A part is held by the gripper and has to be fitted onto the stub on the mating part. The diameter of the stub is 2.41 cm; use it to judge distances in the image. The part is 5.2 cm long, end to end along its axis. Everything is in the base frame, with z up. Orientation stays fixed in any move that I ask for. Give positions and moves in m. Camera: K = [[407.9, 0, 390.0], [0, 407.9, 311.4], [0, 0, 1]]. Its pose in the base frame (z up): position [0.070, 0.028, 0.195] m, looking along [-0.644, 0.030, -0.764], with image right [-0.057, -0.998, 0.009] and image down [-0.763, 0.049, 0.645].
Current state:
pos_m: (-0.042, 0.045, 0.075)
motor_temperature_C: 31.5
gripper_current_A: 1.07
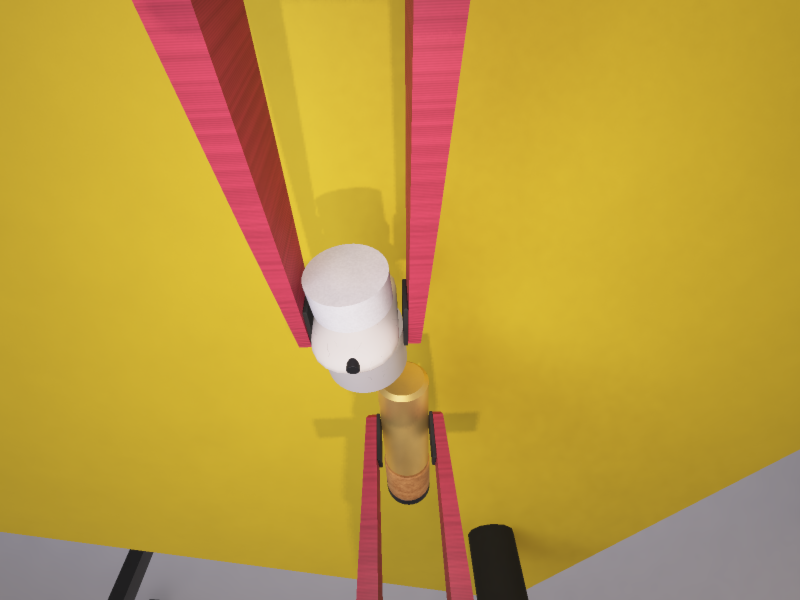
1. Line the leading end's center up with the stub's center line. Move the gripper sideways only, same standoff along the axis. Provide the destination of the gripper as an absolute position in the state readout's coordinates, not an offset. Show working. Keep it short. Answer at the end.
Now at (-0.042, 0.045, 0.075)
Move by (0.000, -0.015, 0.001)
x: -0.042 + 0.000 = -0.042
y: 0.045 - 0.015 = 0.030
z: 0.075 + 0.001 = 0.076
So: (-0.042, 0.030, 0.076)
